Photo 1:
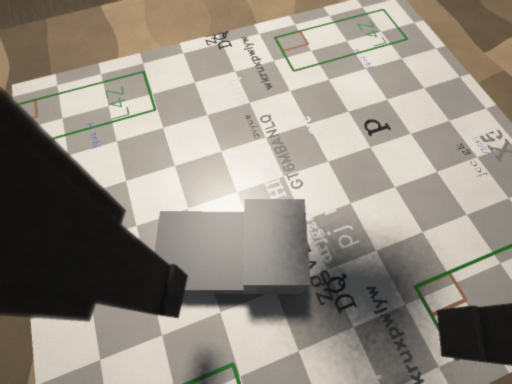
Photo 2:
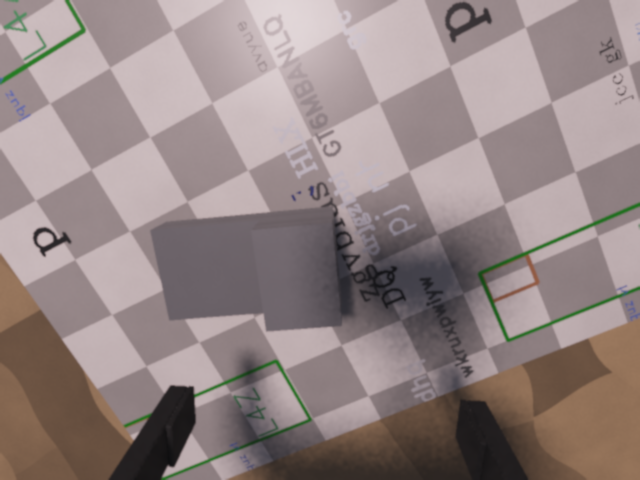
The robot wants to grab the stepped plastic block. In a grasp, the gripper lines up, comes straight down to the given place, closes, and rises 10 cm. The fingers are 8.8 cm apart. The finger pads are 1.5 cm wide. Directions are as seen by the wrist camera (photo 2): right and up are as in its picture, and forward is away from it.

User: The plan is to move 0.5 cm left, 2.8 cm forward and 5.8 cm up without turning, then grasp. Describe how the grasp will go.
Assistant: It's held firmly, and lifts cleanly.
